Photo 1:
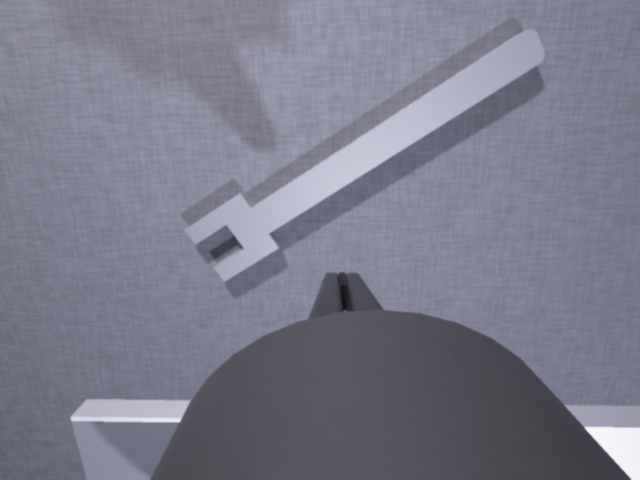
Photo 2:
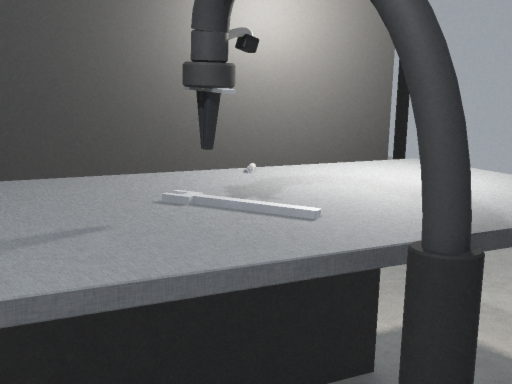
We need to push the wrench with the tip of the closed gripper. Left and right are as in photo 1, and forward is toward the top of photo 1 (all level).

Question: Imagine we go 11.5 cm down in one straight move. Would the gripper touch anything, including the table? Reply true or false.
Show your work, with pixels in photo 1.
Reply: Path of the gripper's tip: (341, 284) to (334, 227)
Height above the table: 9.5 cm to -2.0 cm
After 9.5 cm, a finger hits the table at (336, 225).
Answer: true
